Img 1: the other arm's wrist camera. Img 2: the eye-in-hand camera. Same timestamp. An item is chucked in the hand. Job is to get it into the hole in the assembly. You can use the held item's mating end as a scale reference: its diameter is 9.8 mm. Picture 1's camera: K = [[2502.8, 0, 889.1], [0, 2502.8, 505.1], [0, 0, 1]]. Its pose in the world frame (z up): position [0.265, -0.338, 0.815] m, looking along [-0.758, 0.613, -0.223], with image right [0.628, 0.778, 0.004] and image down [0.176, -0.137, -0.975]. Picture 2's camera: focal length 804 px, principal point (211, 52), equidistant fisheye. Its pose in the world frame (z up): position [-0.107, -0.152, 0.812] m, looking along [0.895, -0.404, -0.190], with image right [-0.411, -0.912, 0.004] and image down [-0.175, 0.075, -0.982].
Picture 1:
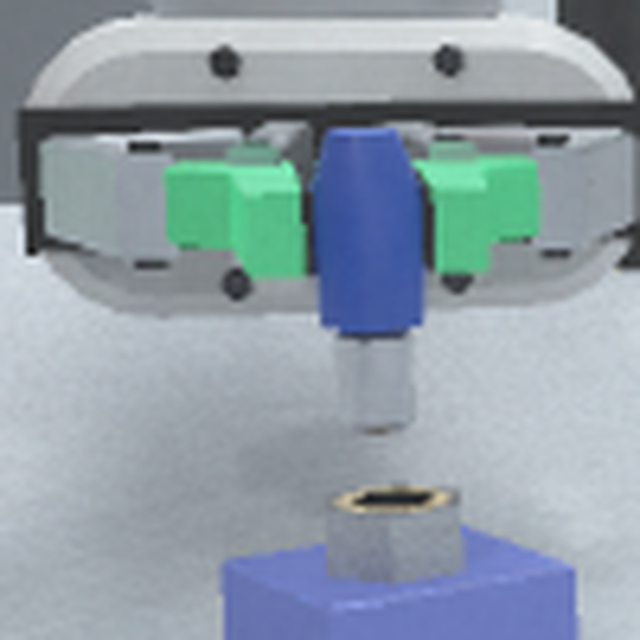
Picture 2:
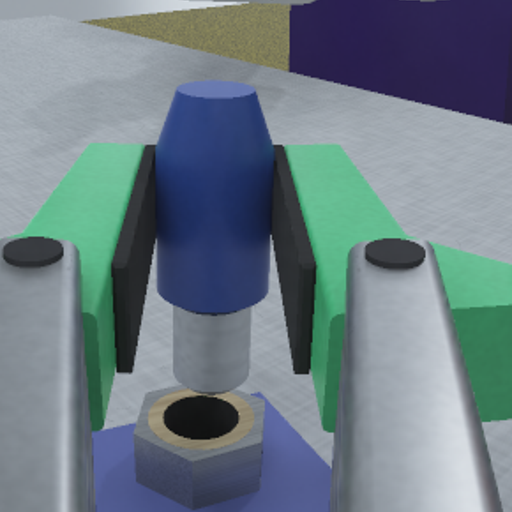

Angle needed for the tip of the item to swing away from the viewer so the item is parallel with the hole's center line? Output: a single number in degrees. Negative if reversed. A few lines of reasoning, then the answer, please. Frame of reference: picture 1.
If it were straight, the item would be seen about 79° from end-on
It's seen about 78° from end-on
Its top leans 79 - 78 = 1° toward the viewer, so its tip points away from the viewer
Answer: -1

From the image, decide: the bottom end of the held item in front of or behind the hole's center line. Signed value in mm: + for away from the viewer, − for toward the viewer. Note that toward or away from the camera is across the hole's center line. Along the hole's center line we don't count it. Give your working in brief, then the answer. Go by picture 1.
Picture 1: tip at (378, 428), hole at (393, 499)
Picture 2: tip at (211, 380), hole at (201, 417)
Let g be the gap along the axis, d the offset away from picture 1's camera, and s the offset to the right in picture 1
s ≈ -1.5 mm
In picture 1 it looks 9.4 mm out along the axis: 0.98 g + 0.22 d = 9.4
In picture 2 it looks 4.8 mm out along the axis: 0.8 g - 0.6 d + 0.04 s = 4.8
Solving: g = 8.8 mm, d = 3.6 mm
Answer: 3.6

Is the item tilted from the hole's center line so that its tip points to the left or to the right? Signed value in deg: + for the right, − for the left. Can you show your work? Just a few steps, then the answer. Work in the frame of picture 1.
Tip at (378, 428)
30 mm back along its center line: (366, 199)
If it were straight, that would be at (368, 199)
The difference has a component of 2.5 px to the left
At about 7.96 px/mm, that's 2.5 / 7.96 = 0.3 mm
Its top leans asin(0.3 / 30) = 1° that way, so its tip points to the right
Answer: 1

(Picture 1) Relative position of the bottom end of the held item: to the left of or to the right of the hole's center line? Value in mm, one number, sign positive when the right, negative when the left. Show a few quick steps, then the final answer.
Tip at (378, 428), hole at (393, 499)
Gap along the axis ≈ 8.8 mm
Pushed straight in, it lands at (381, 494)
Its miss has a component of 12.0 px to the left
Scale that way ≈ 7.77 px/mm
Offset = 12.0 / 7.77 = 1.5 mm
Answer: -1.5
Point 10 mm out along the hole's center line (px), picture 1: (390, 424)
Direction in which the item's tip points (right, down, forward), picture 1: [0.00, 0.97, 0.24]
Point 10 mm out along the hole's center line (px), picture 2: (200, 358)
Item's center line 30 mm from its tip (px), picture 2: (214, 162)
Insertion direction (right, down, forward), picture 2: [0.00, 0.98, 0.19]
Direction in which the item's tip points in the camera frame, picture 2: [-0.01, 0.98, 0.18]
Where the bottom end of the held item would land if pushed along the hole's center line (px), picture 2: (210, 432)
